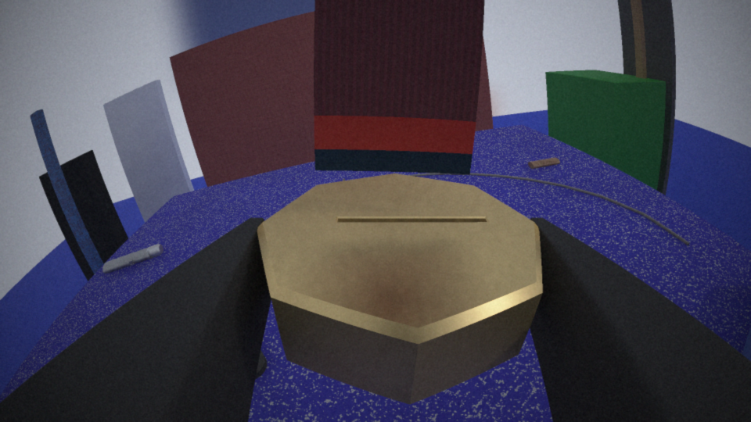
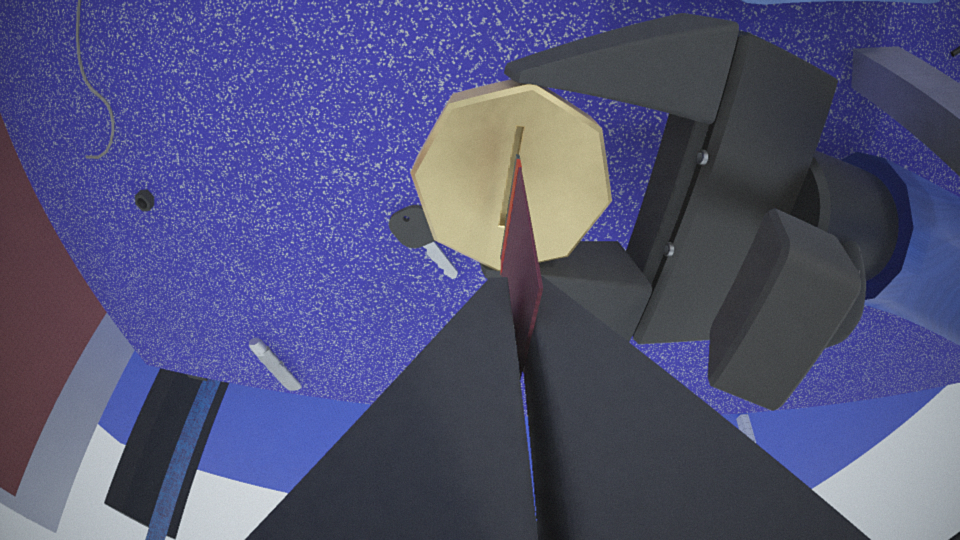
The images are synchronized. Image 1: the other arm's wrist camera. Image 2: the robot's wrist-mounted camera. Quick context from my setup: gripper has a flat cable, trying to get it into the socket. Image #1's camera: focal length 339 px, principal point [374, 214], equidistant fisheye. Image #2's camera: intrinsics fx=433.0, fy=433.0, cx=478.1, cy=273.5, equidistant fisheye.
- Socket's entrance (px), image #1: [413, 219]
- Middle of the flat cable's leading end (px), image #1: [393, 171]
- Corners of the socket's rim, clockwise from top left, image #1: [338, 217], [485, 216], [487, 221], [337, 221]
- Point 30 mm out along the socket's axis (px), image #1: [420, 59]
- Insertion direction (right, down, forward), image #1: [0.00, 0.89, 0.45]
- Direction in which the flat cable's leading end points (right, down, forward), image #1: [-0.03, 0.90, 0.43]
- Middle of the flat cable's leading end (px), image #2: [509, 207]
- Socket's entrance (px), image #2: [511, 178]
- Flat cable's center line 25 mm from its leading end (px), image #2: [513, 256]
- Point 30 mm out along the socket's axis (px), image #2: [519, 231]
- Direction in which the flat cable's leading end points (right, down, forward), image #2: [0.03, -0.53, 0.85]
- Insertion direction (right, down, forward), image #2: [0.01, -0.56, 0.83]
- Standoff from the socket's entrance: 9.8 mm
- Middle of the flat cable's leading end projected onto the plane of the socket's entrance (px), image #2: [507, 192]
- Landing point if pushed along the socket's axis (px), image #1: [392, 218]
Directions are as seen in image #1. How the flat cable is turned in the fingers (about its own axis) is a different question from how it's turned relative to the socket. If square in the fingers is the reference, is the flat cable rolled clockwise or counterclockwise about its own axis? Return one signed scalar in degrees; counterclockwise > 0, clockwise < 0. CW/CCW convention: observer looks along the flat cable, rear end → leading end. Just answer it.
-8
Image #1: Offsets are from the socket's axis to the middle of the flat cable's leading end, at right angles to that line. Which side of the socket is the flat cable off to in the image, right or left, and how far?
Left, 4.1 mm
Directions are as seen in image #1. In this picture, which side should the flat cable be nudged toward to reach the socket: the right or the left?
It should be nudged toward the right.
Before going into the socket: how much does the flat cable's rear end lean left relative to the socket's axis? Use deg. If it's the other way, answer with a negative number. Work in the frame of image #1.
-2
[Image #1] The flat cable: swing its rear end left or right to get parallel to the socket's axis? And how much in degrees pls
2 degrees left
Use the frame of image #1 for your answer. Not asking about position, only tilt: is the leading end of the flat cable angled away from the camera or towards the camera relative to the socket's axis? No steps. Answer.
Towards
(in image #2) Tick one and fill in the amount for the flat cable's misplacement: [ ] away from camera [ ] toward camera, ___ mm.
Away from camera, 3.9 mm
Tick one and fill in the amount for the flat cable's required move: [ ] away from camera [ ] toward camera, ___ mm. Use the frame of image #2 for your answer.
Toward camera, 3.9 mm
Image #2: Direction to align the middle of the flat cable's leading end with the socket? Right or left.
Right
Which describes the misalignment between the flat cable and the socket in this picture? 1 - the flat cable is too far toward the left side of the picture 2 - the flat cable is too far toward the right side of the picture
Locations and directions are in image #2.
1
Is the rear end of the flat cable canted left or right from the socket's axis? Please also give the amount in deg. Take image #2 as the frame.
1 degree left
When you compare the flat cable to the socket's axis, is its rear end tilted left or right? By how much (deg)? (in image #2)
1 degree left
